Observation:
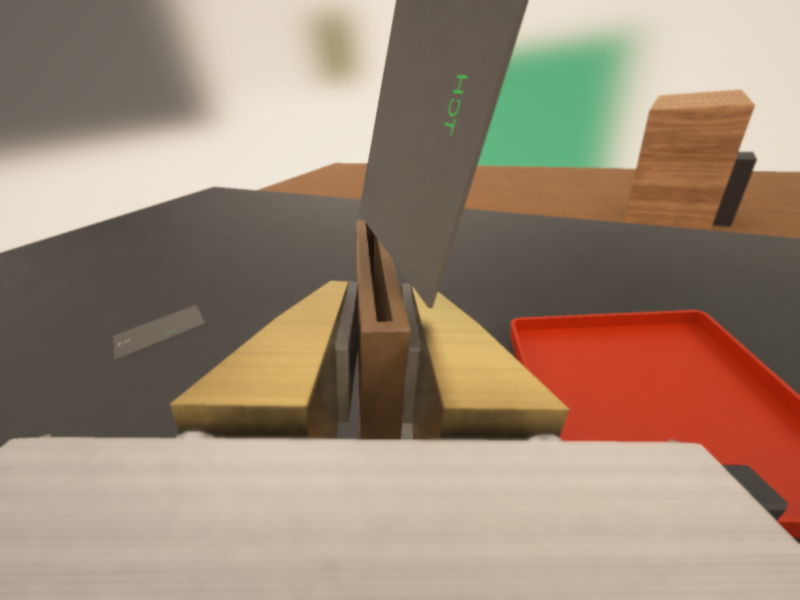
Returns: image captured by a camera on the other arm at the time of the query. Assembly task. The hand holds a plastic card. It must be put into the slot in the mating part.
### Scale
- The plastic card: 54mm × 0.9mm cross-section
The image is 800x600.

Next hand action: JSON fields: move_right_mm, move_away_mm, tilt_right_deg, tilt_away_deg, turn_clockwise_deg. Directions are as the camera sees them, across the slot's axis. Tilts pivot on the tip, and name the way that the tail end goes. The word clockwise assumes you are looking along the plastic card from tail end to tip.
{"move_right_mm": -2.6, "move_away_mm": -1.7, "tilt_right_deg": -10, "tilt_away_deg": 0, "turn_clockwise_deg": 13}

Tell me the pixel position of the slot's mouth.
[375, 258]

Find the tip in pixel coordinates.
[386, 249]

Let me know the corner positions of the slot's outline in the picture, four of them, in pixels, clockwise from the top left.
[365, 222], [374, 223], [393, 320], [376, 321]

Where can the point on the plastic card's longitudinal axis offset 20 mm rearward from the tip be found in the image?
[405, 163]

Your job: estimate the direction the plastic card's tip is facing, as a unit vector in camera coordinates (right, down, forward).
[-0.22, 0.86, 0.46]

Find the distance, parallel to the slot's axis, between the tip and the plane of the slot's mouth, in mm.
2 mm

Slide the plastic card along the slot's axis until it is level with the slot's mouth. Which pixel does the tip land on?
[386, 255]
